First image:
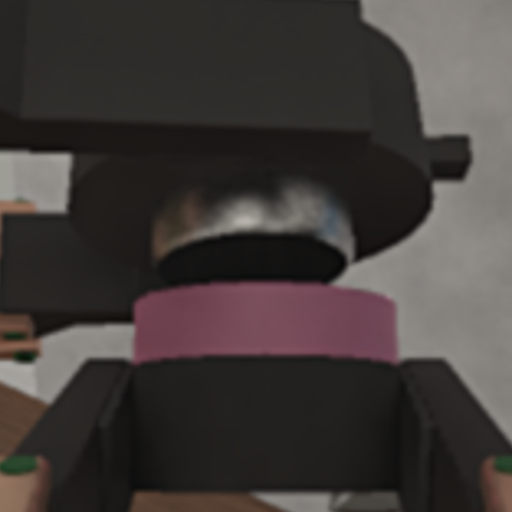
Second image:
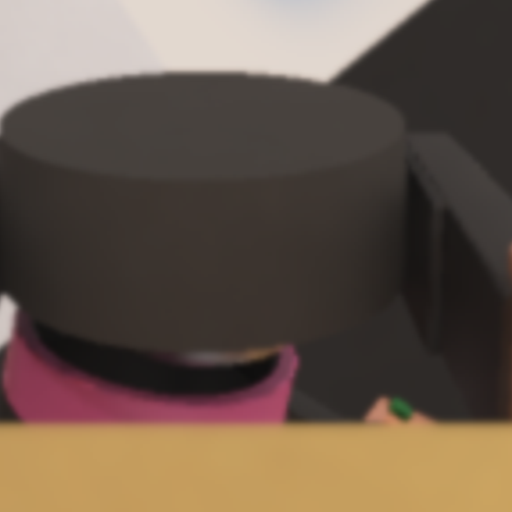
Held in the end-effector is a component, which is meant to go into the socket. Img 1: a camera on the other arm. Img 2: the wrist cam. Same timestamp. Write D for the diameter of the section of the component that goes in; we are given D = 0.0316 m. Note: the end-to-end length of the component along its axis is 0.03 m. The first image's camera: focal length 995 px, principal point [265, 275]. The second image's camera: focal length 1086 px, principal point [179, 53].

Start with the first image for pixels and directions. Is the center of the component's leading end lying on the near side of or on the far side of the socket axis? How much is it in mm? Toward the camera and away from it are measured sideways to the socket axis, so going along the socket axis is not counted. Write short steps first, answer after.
The first image: leading end at [253, 268], socket at [265, 305]
The second image: leading end at [201, 315], socket at [155, 330]
Let g be the gap along the axis, d the offset away from the first image's camera, and s the offset to the right in the first image
s ≈ -2.0 mm
In the first image it looks 5.7 mm out along the axis: 0.99 g - 0.15 d = 5.7
In the second image it looks 6.1 mm across the axis (right is positive): -1.0 d + 0.05 s = 6.1
Solving: g = 4.8 mm, d = -6.2 mm
Answer: 6.2 mm to the near side

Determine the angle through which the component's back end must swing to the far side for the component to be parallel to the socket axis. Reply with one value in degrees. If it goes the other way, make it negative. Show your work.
Leading end at [253, 268]
10 mm back along its center line: [251, 210]
If it were straight, that would be at [253, 206]
The difference has a component of 2.8 px to the far side
At about 1.57 px/mm, that's 2.8 / 1.57 = 1.8 mm
Its back end leans asin(1.8 / 10) = 10° that way, so its leading end points to the near side
Answer: -10

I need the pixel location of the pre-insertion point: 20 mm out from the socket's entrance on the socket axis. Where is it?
[265, 185]

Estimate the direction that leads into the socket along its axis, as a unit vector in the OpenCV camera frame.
[0.00, 0.98, -0.18]

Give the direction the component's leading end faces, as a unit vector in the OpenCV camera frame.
[0.04, 0.93, -0.36]

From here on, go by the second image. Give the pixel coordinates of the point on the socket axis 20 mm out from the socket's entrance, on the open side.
[179, 204]

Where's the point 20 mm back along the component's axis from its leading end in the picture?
[200, 184]

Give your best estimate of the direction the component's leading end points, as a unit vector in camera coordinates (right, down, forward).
[0.01, 0.98, 0.21]

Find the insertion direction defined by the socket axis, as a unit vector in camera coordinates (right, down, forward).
[-0.17, 0.97, 0.19]

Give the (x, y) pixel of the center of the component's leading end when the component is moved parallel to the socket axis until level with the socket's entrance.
[195, 345]

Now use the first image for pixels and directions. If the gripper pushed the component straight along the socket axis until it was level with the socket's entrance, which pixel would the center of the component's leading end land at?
[252, 299]

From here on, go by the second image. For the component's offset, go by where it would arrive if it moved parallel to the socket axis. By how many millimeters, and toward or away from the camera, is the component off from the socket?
2.2 mm toward the camera.

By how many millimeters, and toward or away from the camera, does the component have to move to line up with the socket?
2.2 mm away from the camera.
